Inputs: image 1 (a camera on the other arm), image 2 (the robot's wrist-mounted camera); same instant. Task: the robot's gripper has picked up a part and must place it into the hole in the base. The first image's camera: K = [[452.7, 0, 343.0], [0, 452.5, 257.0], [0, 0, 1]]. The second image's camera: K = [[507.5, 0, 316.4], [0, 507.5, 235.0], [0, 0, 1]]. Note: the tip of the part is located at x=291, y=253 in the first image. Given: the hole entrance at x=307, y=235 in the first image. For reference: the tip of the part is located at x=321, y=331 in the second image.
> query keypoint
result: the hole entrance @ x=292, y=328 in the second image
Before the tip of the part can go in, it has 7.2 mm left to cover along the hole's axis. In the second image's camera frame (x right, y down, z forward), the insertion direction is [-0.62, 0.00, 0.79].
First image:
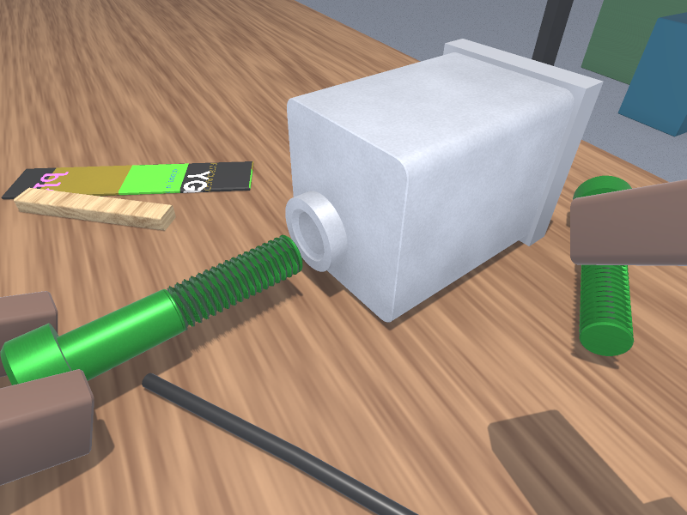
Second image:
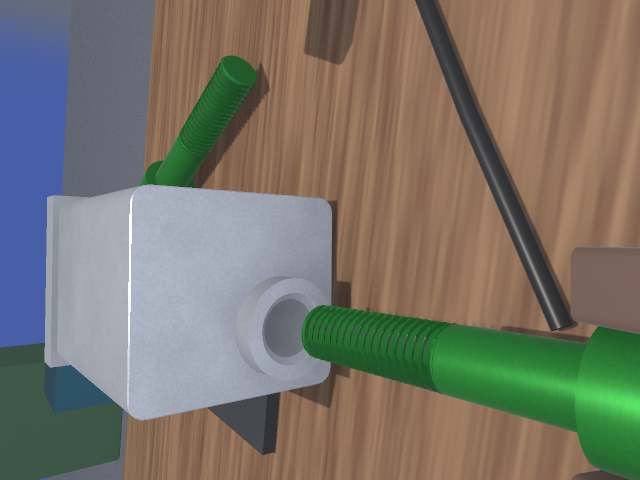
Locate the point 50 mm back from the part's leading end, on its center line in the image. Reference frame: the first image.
x=163, y=315
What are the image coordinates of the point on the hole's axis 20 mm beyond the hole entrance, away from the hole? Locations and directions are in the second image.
x=336, y=339
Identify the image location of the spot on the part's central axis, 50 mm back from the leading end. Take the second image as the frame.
x=467, y=362
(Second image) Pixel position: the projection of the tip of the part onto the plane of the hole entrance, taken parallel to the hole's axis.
x=306, y=327
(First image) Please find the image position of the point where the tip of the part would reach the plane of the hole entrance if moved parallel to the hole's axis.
x=307, y=245
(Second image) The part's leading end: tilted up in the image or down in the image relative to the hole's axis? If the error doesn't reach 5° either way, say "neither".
neither
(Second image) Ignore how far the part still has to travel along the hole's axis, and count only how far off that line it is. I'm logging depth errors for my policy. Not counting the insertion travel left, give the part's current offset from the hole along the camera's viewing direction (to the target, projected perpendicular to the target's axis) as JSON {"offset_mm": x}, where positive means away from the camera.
{"offset_mm": 5}
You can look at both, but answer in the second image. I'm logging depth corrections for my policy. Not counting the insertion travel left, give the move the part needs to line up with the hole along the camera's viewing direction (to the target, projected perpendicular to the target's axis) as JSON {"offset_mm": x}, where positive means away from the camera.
{"offset_mm": -5}
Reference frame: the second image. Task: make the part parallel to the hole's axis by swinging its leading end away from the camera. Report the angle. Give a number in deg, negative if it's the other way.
-0.5
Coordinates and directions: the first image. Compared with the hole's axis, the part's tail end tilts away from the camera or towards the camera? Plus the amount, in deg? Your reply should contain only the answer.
towards, 0.7°
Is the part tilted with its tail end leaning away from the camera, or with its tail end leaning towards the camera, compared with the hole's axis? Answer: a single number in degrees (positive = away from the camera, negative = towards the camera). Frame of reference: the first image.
-0.7
